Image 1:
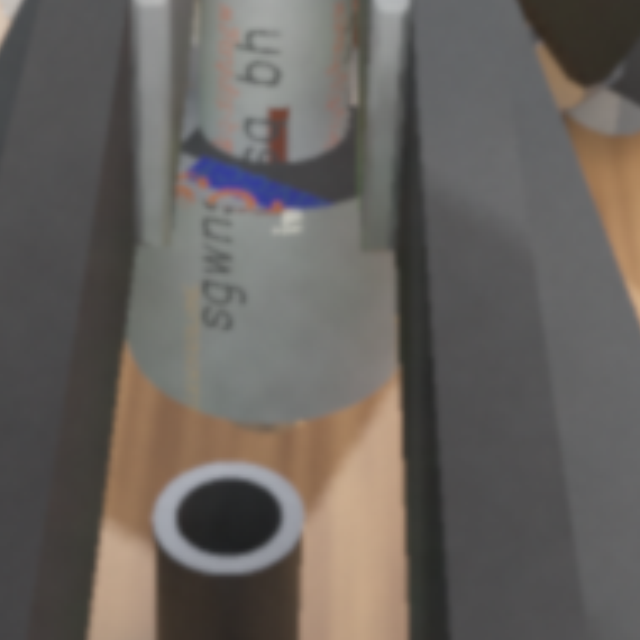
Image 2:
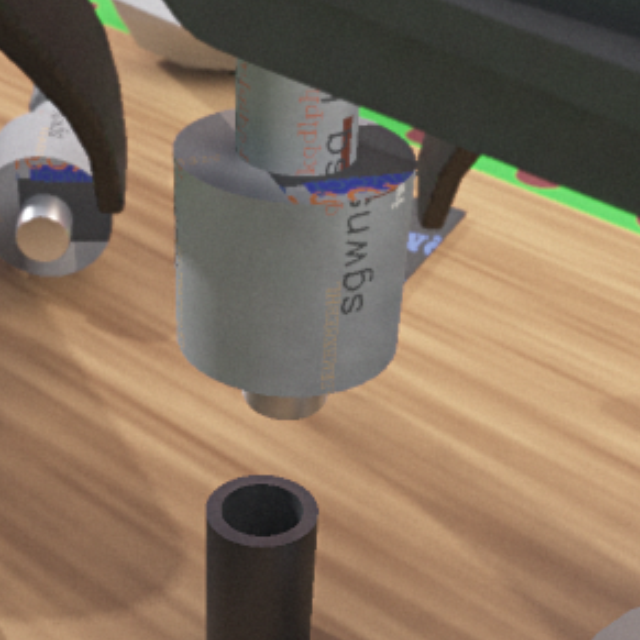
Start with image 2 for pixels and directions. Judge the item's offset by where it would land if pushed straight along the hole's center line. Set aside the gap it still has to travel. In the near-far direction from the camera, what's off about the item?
It's too far from the camera.
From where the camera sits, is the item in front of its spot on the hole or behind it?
behind
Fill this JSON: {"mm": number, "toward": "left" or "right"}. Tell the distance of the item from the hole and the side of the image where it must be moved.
{"mm": 2.1, "toward": "left"}
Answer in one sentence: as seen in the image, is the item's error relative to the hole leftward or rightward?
Its error is rightward.
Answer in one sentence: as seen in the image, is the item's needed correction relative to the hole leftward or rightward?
Its needed correction is leftward.
